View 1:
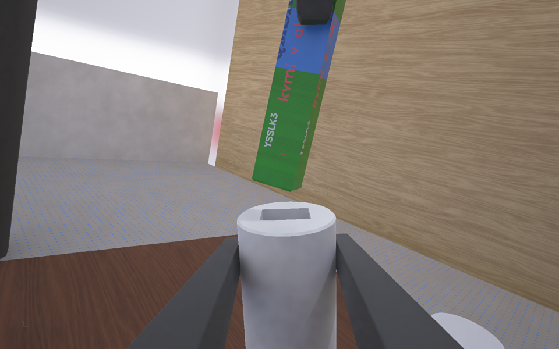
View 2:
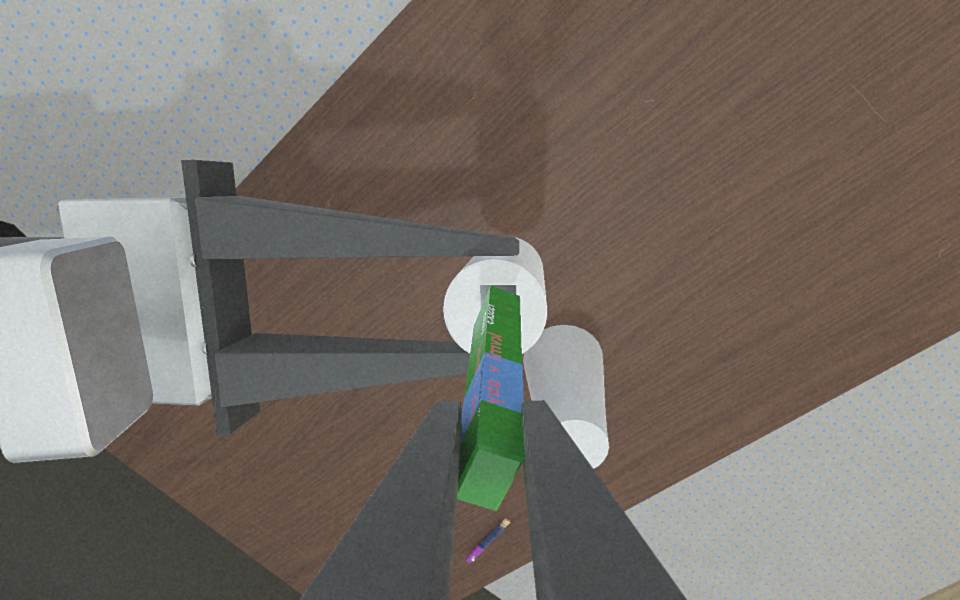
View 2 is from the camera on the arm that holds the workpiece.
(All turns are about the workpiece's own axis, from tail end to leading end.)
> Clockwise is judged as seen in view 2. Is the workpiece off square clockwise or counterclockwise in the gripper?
clockwise
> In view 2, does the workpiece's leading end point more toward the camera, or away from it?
away
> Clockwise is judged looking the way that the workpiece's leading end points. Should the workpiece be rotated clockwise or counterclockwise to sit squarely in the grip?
counterclockwise
